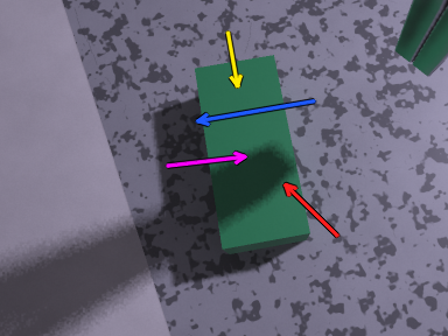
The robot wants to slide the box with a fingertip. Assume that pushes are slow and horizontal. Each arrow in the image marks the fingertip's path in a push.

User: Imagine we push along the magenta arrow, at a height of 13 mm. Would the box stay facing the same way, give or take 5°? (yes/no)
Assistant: yes

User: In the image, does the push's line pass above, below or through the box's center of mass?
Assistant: Through it

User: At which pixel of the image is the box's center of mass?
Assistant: (251, 155)

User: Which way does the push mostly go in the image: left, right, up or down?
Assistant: right

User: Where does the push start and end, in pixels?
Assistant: From (167, 165) to (244, 156)
